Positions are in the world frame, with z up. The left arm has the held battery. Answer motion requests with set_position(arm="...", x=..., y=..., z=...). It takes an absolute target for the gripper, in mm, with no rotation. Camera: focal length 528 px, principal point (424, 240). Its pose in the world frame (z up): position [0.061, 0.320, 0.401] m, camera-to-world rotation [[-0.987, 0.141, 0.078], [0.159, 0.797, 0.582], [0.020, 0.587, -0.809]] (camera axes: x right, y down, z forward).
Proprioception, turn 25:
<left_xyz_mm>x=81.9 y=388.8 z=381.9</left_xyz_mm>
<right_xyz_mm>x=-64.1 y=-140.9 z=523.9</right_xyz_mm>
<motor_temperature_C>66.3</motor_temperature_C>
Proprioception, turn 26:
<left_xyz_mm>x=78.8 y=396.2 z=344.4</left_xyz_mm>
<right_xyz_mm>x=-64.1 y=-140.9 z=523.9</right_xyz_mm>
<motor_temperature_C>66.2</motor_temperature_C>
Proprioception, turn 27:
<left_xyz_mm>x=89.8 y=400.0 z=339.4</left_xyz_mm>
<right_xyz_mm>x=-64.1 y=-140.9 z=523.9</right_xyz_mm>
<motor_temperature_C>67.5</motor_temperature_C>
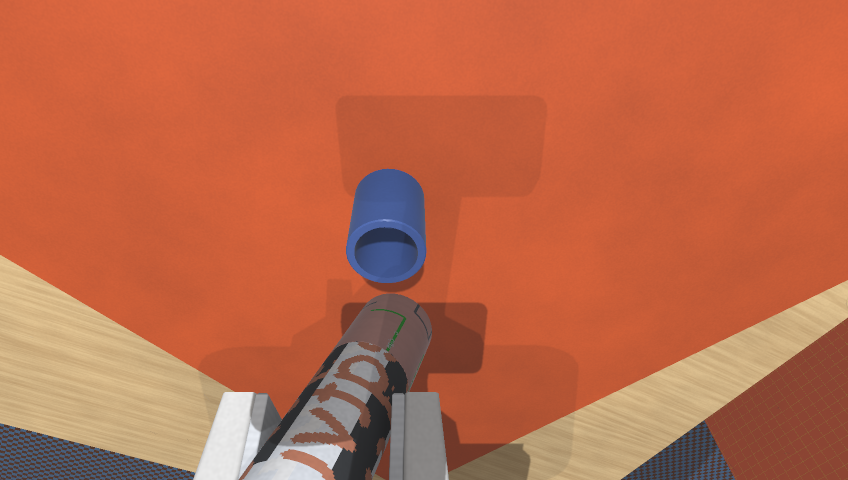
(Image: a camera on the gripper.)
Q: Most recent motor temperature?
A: 67.5 C
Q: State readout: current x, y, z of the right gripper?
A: x=-64.1 y=-140.9 z=523.9
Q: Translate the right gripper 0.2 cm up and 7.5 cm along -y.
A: set_position(arm="right", x=-64.1, y=-215.9, z=525.9)
